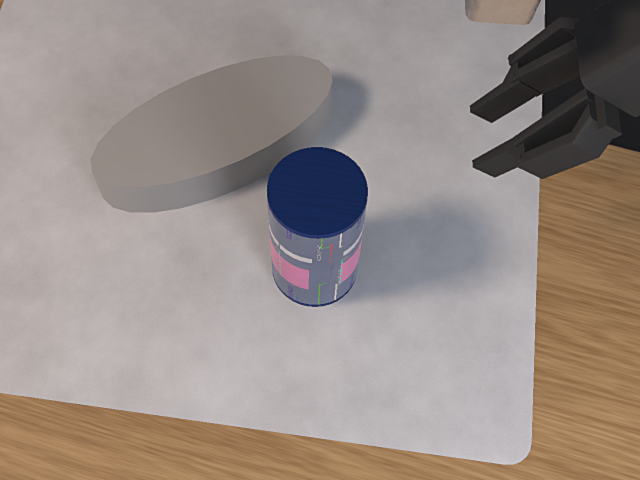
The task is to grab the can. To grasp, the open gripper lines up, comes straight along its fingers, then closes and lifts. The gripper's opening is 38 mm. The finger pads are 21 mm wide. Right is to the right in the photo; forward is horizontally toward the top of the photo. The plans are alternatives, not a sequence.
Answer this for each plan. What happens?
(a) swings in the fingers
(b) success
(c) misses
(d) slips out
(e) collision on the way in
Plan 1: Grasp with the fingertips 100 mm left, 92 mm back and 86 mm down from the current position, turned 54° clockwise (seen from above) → c
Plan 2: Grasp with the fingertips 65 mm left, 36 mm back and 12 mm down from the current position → c
